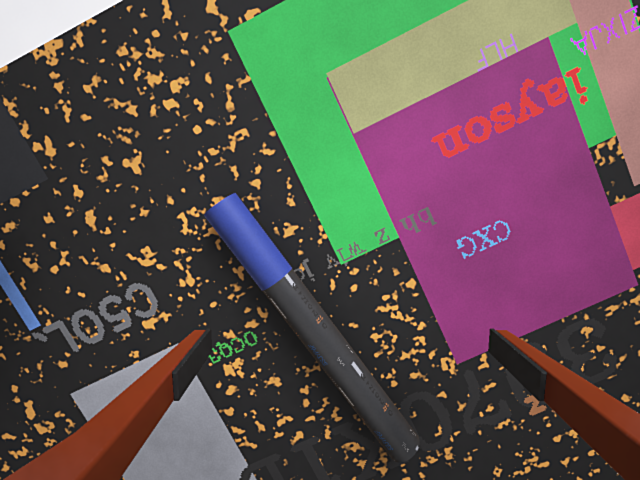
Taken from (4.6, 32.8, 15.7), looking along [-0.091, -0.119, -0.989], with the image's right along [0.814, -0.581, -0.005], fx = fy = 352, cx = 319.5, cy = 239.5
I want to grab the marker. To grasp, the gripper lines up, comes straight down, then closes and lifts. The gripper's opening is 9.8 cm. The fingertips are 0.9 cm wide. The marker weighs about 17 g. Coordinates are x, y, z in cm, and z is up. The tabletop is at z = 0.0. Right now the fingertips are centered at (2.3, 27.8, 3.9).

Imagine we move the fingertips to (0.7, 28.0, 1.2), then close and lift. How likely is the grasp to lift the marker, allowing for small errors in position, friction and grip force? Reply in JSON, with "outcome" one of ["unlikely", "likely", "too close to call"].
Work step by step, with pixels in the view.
Open fingertips: (199, 328) and (424, 328)
Their height above the table: 1.2 cm
Way in: clear.
The fingers overlap it by 0.4 cm from their tips.
They meet a corner or a slope.
That's too steep for friction to hold.
Answer: {"outcome": "unlikely"}

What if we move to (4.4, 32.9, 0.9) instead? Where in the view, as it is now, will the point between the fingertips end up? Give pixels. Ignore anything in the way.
(316, 187)

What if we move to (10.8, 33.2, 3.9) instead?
(474, 57)

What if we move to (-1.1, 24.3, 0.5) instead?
(327, 403)
